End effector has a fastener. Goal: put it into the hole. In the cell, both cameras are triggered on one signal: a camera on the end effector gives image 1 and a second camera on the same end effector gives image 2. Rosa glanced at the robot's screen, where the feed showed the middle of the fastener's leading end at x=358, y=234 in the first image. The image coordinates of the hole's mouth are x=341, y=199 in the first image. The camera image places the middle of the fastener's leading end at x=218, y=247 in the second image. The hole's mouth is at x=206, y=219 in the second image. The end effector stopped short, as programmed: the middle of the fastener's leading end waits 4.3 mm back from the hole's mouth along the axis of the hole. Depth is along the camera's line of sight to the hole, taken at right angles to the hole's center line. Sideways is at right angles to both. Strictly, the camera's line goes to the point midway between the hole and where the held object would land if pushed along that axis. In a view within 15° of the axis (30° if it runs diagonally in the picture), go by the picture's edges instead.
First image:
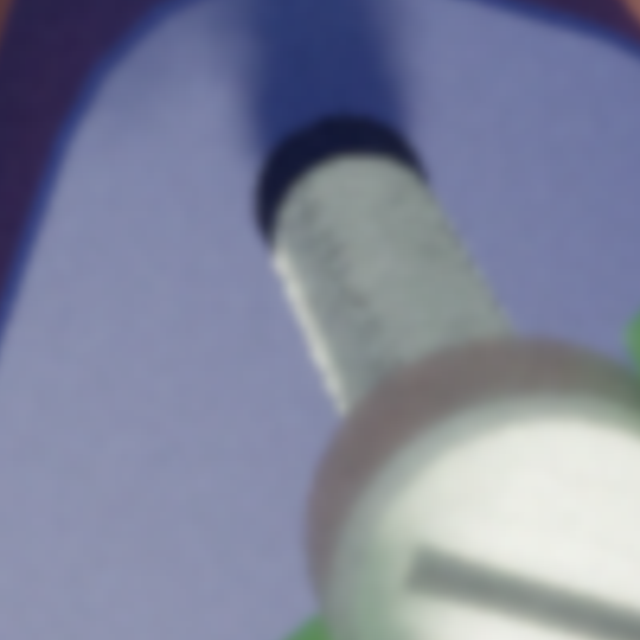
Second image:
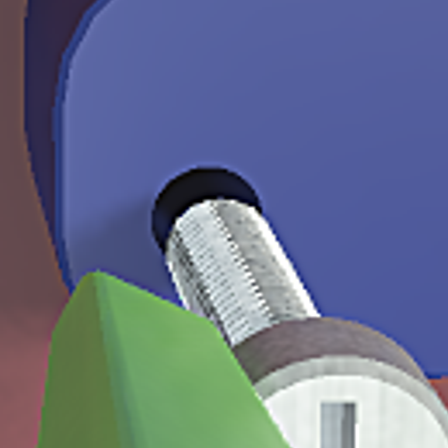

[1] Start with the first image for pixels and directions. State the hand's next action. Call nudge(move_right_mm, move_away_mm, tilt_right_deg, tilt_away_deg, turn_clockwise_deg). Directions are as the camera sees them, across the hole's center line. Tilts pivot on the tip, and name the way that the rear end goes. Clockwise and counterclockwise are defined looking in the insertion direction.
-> nudge(0.1, 0.2, 0, 0, 0)
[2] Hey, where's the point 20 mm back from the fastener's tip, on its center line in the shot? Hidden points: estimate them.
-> x=470, y=454
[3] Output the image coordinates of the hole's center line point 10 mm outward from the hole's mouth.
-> x=390, y=293
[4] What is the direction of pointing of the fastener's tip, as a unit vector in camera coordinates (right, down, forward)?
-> [0.00, -0.22, 0.98]
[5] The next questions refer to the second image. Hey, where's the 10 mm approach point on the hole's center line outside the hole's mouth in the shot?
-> x=237, y=279
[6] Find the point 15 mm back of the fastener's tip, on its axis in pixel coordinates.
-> x=268, y=348
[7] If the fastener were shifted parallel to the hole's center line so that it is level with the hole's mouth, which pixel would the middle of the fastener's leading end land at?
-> x=205, y=222
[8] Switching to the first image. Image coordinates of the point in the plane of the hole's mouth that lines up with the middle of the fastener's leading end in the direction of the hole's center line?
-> x=338, y=195
